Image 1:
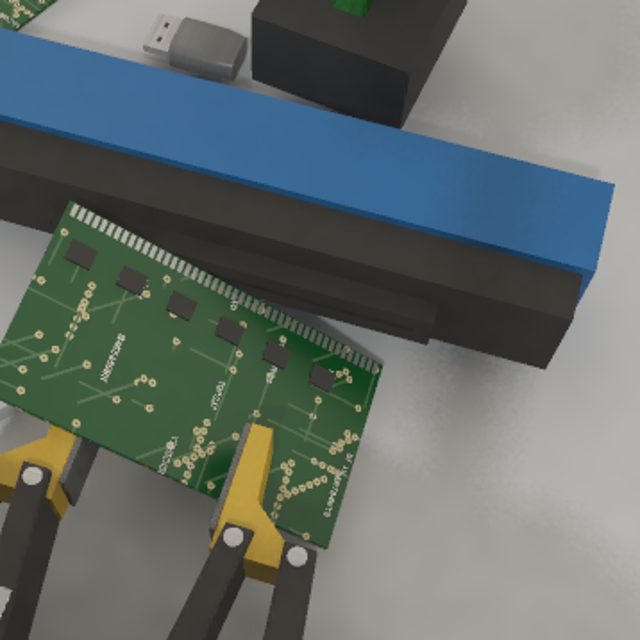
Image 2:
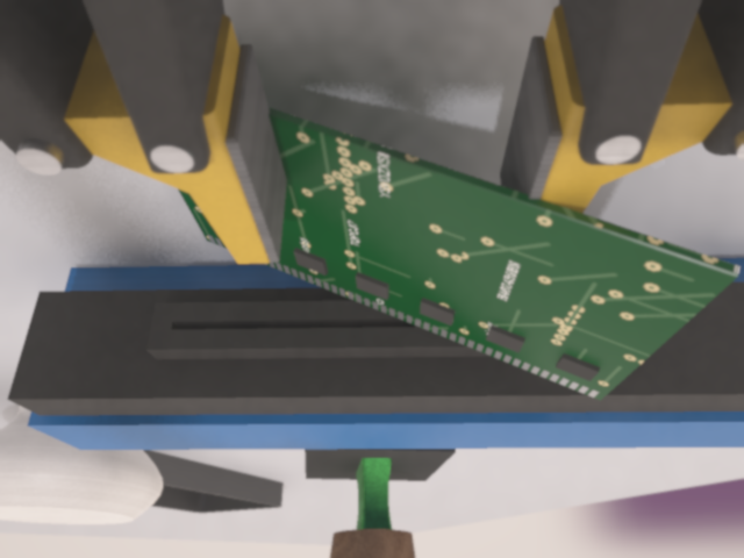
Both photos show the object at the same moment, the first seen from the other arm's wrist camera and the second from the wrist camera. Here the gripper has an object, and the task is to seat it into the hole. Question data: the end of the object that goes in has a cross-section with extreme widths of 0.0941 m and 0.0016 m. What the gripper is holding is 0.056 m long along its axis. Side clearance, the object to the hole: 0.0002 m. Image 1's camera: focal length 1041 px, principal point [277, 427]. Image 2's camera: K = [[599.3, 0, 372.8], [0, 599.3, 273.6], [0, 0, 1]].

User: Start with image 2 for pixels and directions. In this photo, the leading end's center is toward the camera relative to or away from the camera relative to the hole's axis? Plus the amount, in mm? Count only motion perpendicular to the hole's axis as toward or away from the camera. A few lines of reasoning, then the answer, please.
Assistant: Image 2: leading end at [389, 311], hole at [384, 323]
Image 1: leading end at [233, 287], hole at [237, 282]
Let g be the gap along the axis, d the offset away from image 2's camera, and s the offset to the right in image 2
s ≈ 1.2 mm
In image 2 it looks 2.5 mm out along the axis: 0.4 g + 0.92 d - 0.01 s = 2.5
In image 1 it looks 1.8 mm out along the axis: 0.87 g + 0.48 d + 0.12 s = 1.8
Solving: g = 0.5 mm, d = 2.5 mm
Answer: 2.5 mm away
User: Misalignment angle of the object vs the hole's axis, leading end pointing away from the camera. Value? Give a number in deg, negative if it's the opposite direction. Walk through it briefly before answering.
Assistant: If it were straight, the object would be seen about 25° from end-on
It's seen about 24° from end-on
Its rear end leans 25 - 24 = 1° toward the camera, so its leading end points away from the camera
Answer: 1
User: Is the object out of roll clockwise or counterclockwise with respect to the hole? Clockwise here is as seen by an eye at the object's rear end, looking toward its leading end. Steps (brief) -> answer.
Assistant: Across its leading end, its midline runs from [217, 241] to [589, 392]
Matched to the hole, that would run from [189, 314] to [594, 309]
So it's rolled about 24° clockwise
Answer: Clockwise
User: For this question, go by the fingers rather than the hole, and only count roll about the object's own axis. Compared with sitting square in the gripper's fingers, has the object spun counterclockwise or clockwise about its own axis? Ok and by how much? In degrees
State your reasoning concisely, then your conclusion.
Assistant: Across its leading end, its midline runs from [217, 241] to [589, 392]
Square in the fingers, that would run from [189, 314] to [594, 309]
So it's rolled about 24° clockwise
Answer: 24° clockwise
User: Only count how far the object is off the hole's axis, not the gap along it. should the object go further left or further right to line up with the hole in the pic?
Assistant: further left
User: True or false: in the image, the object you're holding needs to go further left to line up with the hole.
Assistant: True
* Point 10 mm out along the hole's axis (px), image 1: [225, 313]
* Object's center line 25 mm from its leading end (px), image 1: [202, 367]
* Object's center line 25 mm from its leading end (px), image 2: [387, 257]
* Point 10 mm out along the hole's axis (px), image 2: [383, 303]
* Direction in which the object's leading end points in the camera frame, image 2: [0.04, 0.46, 0.89]
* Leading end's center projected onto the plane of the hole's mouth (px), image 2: [389, 312]
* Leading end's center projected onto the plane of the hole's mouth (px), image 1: [233, 286]
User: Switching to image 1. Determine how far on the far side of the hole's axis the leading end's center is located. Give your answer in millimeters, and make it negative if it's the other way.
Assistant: 2.8
